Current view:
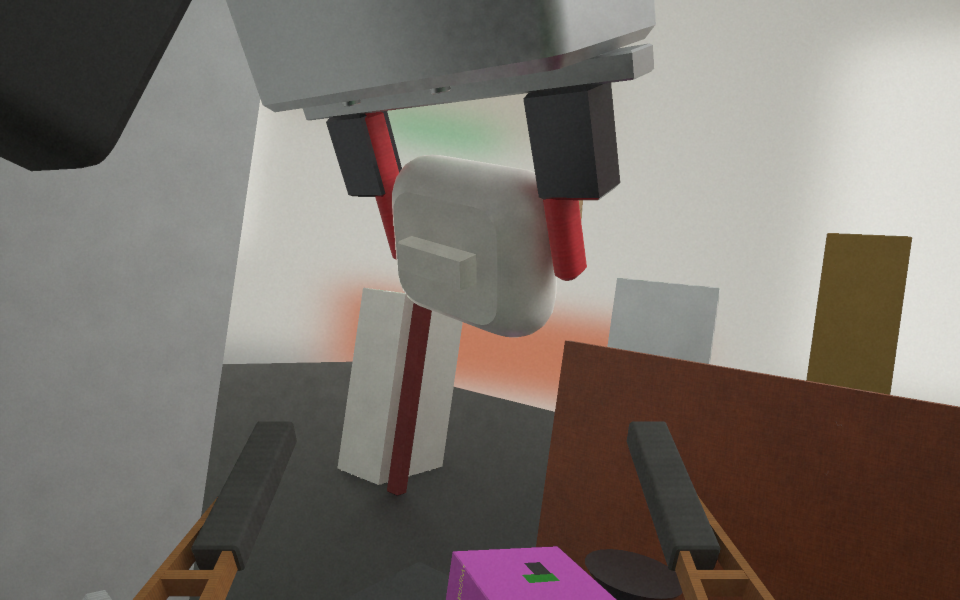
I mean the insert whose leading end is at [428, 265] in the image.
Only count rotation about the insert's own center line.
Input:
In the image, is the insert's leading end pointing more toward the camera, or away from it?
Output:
toward
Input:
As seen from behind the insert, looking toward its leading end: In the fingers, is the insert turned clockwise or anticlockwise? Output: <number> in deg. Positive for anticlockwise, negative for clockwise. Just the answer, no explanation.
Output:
9
